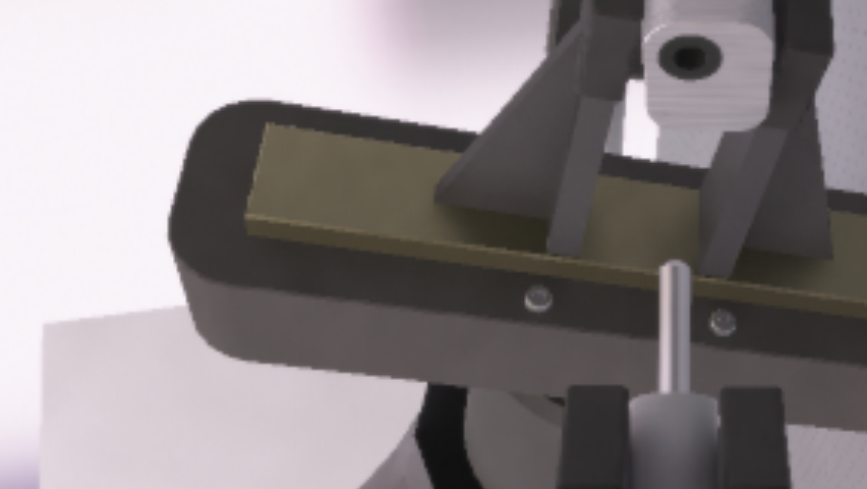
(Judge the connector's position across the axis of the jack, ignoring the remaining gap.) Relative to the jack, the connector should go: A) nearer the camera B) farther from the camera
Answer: A
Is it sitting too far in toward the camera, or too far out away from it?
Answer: Too far out away from it
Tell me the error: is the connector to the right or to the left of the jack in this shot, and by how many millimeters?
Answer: To the left, 1.6 millimeters
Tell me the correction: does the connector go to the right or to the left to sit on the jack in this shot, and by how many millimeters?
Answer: To the right, 1.6 millimeters
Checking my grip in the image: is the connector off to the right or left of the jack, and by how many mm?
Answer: Left, 1.6 mm
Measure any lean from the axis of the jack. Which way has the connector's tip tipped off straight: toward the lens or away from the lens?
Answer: Toward the lens, by 11.2°.
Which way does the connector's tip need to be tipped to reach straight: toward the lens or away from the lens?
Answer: Away from the lens, by 11.2°.
